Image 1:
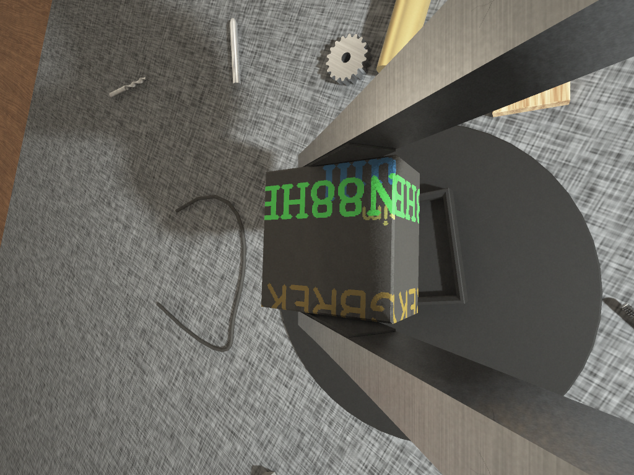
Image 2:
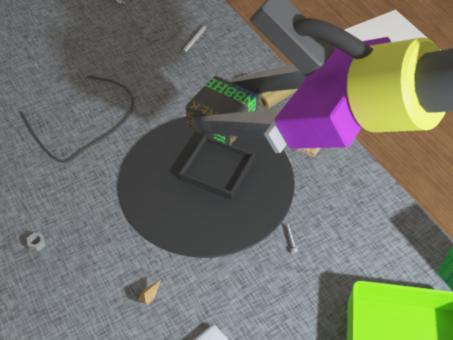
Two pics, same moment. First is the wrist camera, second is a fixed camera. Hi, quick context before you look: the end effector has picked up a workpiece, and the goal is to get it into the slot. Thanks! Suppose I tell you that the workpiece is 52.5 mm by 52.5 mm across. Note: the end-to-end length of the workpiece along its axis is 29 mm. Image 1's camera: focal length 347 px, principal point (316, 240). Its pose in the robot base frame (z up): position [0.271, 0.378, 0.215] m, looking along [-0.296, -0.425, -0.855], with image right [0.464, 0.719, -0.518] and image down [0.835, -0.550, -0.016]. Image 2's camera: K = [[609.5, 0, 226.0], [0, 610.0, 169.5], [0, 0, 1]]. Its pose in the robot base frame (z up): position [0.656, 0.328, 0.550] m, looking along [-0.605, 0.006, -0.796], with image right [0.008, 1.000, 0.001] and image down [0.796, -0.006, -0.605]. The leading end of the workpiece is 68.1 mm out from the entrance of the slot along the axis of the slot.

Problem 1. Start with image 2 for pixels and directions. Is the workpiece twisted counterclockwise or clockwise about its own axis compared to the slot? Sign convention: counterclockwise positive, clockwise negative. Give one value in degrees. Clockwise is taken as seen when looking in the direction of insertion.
-8
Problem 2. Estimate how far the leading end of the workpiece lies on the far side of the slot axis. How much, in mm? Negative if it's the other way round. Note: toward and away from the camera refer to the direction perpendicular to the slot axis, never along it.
2.2
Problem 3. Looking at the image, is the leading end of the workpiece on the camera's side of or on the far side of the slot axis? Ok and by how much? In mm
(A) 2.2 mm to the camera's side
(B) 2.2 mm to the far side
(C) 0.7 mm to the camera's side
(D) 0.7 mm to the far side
B
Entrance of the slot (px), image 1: (399, 251)
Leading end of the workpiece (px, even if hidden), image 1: (356, 242)
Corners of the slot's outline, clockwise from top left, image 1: (351, 213), (442, 195), (456, 296), (361, 301)
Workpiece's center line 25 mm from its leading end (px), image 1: (326, 239)
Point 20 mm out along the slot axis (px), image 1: (388, 252)
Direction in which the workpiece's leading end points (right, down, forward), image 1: [0.52, 0.06, 0.85]
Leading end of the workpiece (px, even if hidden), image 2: (222, 119)
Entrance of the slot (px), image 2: (217, 162)
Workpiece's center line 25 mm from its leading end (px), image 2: (222, 102)
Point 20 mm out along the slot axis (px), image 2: (217, 151)
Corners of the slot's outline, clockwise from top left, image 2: (206, 137), (250, 153), (229, 189), (183, 172)
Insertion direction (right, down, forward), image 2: [0.00, 0.60, 0.80]
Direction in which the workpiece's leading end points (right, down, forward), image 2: [-0.02, 0.63, 0.77]
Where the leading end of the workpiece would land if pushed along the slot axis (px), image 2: (222, 160)
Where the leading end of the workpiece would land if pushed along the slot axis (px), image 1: (405, 243)
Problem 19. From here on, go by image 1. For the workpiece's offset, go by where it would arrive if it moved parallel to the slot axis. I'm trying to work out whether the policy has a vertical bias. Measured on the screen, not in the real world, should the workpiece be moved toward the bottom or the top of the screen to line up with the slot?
Bottom
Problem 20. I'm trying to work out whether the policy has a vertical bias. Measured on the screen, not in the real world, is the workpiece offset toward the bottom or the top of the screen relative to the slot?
Top
